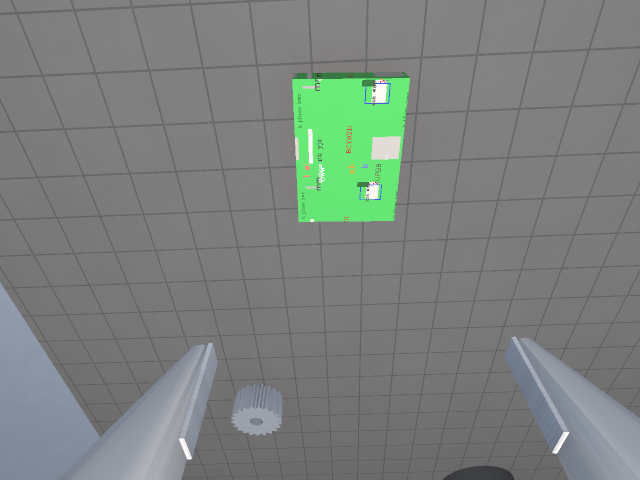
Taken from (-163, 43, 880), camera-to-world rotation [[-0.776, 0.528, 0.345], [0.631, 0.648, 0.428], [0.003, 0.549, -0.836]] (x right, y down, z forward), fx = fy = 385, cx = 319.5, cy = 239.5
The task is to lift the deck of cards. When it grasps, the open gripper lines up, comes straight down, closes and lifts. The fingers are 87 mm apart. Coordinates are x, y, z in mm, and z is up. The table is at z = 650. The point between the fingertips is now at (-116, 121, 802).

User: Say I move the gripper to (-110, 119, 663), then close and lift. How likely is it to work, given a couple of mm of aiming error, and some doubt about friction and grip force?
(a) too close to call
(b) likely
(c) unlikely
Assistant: b
